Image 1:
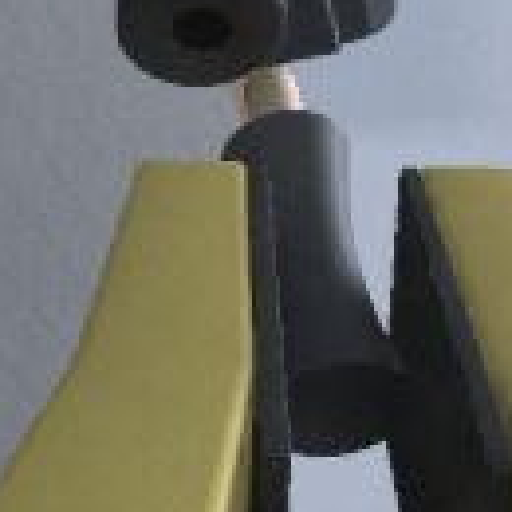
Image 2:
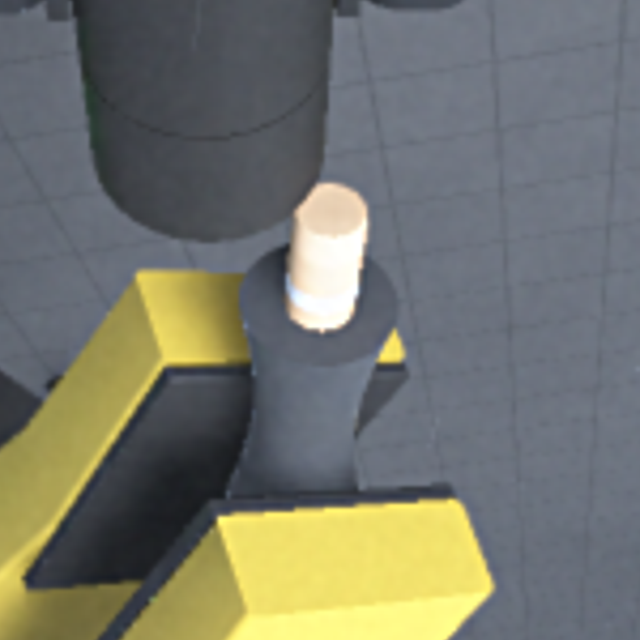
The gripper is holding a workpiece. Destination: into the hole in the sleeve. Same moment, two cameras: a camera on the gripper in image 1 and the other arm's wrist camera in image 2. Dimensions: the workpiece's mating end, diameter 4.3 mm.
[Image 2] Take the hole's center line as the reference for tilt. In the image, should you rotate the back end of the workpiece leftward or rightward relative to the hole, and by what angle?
Rightward, 2°
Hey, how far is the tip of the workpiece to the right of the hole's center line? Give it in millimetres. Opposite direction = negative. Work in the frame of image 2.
+7
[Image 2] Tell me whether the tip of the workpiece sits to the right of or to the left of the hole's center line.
Right
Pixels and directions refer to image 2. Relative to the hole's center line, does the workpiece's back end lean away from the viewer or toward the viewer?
Toward
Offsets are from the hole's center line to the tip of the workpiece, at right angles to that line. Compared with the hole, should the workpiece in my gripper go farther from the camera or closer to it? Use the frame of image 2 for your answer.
It should go farther from the camera.
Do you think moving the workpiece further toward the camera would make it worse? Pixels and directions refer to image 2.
Yes
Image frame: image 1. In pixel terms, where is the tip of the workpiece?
(269, 86)
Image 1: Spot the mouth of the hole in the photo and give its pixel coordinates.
(201, 31)
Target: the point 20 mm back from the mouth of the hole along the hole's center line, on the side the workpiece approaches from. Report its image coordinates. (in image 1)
(211, 242)
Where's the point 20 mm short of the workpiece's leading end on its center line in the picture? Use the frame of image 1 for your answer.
(312, 284)
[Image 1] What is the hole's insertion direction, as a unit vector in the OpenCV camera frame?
[-0.05, -0.66, 0.75]
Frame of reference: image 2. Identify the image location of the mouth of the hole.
(208, 150)
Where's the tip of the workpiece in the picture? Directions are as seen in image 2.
(330, 210)
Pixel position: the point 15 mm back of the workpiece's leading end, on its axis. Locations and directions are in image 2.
(309, 374)
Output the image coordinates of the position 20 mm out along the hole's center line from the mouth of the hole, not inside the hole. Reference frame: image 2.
(214, 346)
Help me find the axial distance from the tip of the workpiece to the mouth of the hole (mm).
1
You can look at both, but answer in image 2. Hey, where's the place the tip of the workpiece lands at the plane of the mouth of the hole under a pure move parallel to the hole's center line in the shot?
(331, 203)
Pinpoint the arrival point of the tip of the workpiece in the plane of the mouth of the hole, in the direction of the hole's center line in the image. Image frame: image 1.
(268, 80)
